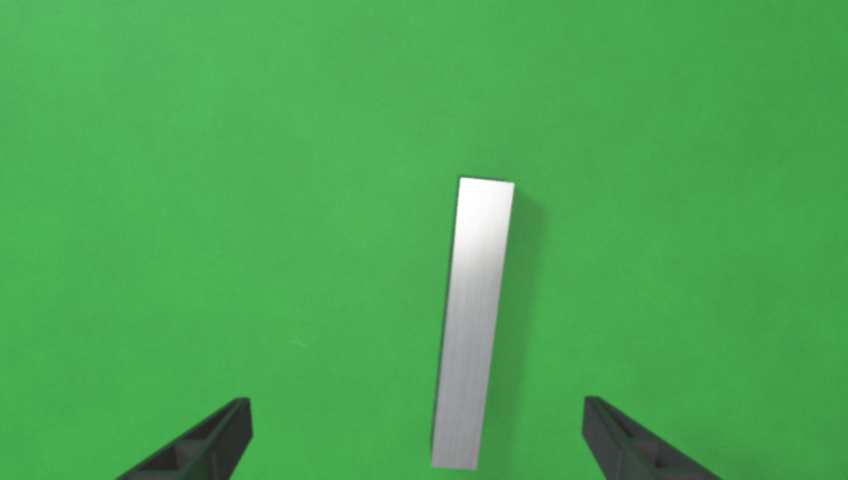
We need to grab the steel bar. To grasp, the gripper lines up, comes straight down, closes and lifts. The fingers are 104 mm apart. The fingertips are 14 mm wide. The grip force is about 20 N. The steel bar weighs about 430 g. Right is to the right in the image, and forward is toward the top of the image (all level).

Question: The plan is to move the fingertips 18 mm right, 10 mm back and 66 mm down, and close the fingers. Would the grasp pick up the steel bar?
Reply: Yes.

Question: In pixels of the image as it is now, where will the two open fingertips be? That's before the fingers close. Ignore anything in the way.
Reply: (343, 352) and (570, 351)

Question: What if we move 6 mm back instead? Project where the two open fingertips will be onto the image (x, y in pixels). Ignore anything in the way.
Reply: (253, 434) and (581, 432)

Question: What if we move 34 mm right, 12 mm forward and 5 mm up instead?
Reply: (358, 389) and (705, 387)

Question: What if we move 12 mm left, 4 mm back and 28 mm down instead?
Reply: (247, 381) and (525, 380)

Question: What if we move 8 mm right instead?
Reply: (279, 416) and (609, 414)
